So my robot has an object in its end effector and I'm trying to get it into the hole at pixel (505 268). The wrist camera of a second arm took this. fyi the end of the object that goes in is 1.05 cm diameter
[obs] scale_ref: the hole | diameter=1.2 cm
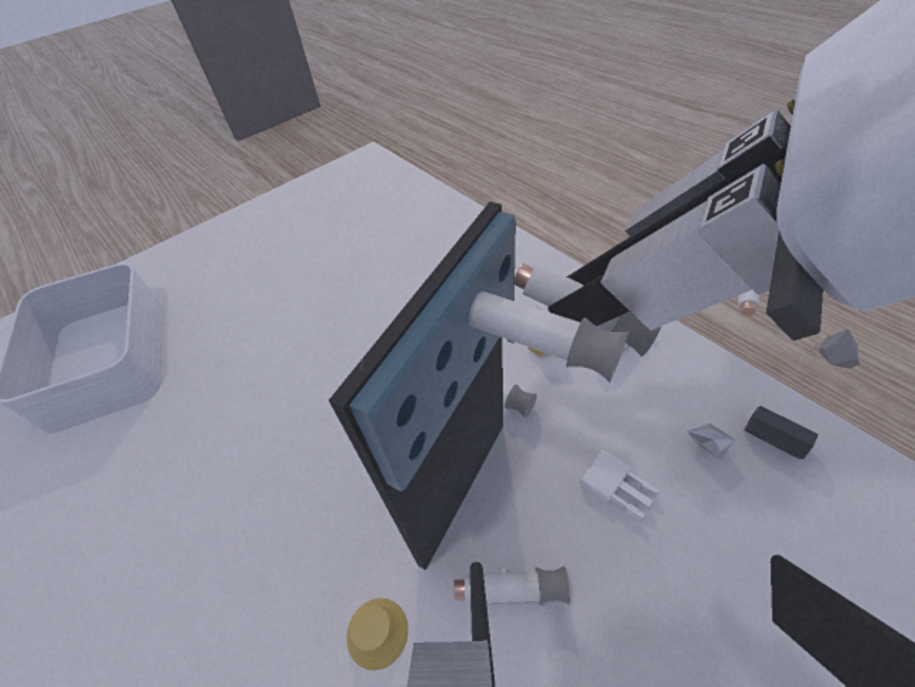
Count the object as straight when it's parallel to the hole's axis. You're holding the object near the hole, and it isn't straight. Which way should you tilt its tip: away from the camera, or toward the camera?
away
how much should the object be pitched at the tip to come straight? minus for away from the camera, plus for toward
-10°
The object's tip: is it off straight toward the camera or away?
Toward, by 10°.
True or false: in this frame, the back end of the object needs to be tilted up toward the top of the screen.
True
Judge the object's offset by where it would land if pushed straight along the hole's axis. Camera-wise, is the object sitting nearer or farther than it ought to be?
farther
